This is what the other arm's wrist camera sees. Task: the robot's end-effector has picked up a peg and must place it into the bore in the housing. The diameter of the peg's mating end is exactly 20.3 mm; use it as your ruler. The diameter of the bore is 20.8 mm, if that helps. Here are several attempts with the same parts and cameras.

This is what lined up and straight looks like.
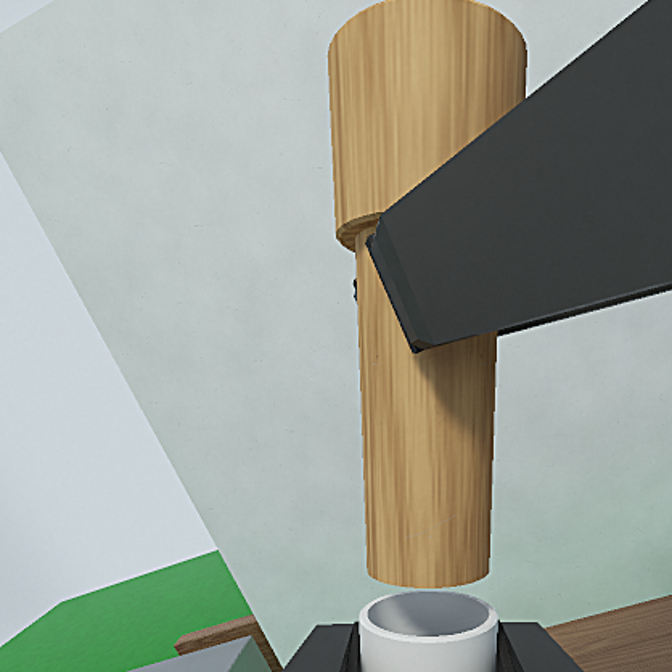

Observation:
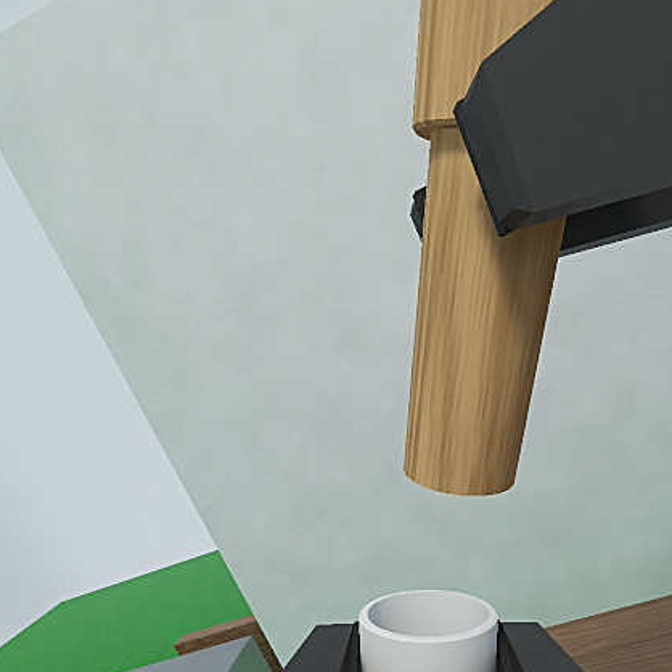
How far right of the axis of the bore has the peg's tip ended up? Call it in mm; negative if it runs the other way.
+5
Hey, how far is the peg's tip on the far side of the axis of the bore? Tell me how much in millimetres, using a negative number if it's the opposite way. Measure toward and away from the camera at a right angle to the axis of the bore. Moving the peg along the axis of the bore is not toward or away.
+14
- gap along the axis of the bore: 22 mm

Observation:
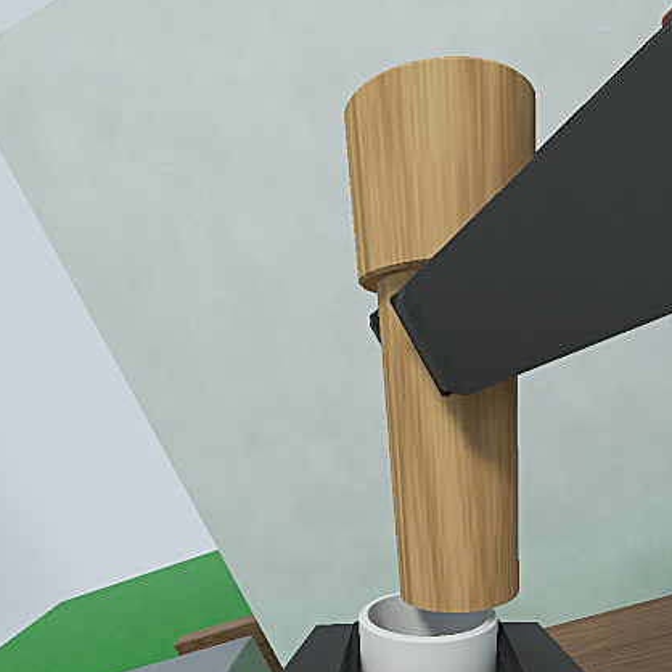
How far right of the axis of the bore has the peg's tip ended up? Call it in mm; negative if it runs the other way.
+5
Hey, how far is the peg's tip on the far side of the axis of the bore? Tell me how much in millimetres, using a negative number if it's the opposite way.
+2
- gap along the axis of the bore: 3 mm

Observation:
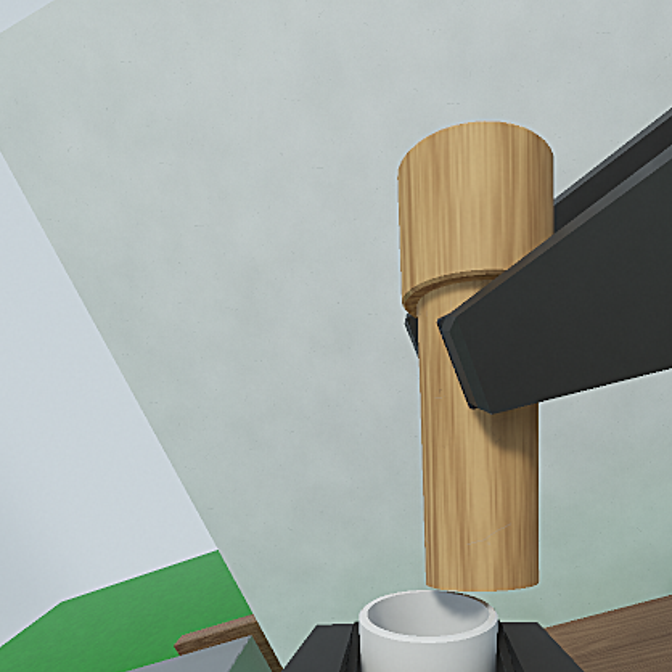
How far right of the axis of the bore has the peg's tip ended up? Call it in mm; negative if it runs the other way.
+9
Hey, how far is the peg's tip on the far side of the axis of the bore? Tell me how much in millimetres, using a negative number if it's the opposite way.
+8
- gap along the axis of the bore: 3 mm

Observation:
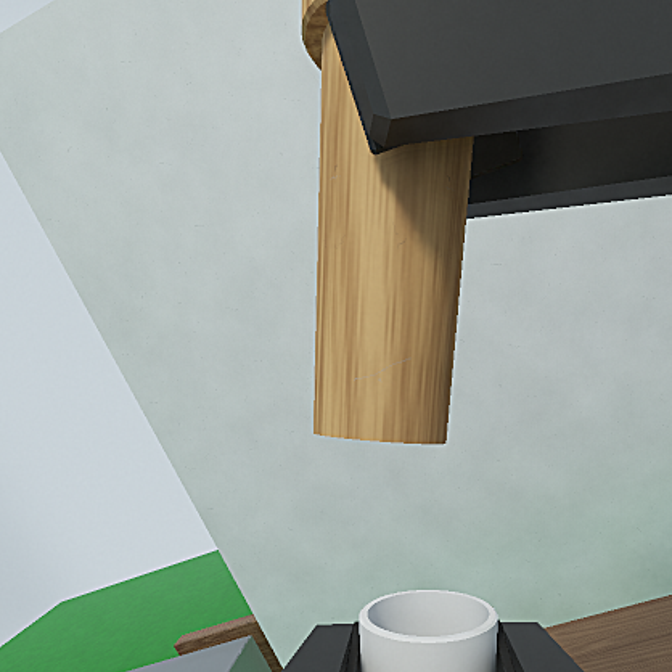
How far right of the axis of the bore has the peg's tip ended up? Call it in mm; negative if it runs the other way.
-7
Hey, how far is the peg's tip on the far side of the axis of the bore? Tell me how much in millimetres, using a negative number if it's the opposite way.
-1
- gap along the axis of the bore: 29 mm
